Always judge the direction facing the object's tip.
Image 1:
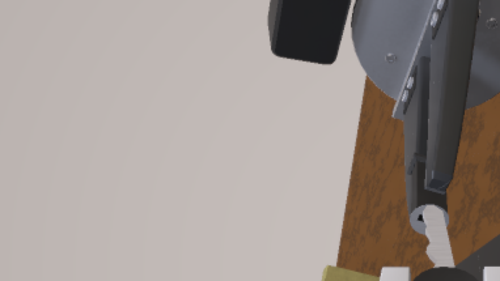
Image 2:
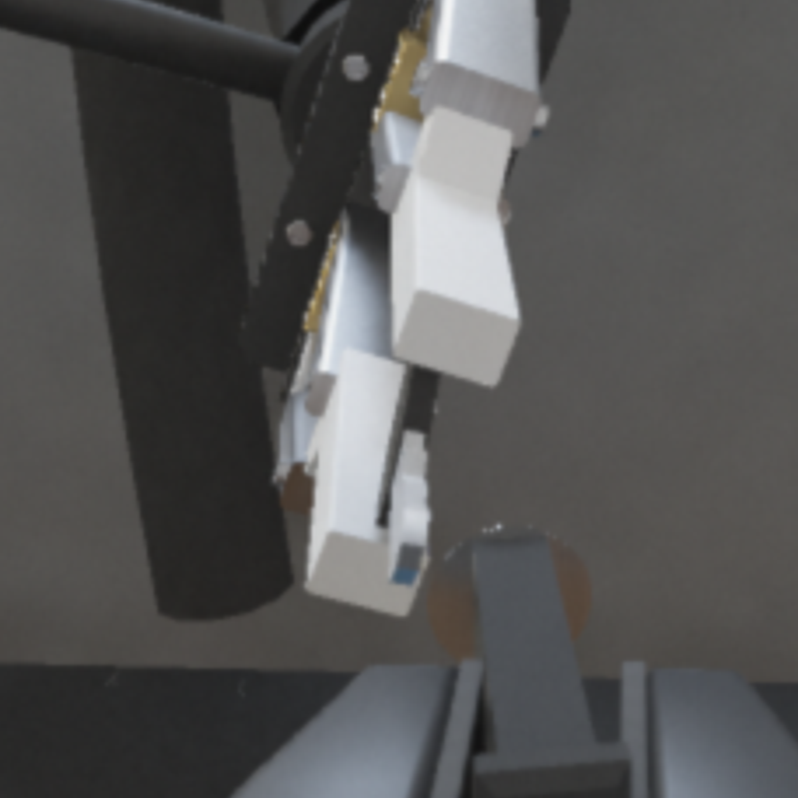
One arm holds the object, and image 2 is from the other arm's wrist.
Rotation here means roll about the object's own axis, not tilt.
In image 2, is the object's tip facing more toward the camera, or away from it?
Toward

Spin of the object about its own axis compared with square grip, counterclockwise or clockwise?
Counterclockwise

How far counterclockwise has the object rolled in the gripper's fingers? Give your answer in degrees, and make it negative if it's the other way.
7

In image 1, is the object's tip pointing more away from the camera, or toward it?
Away
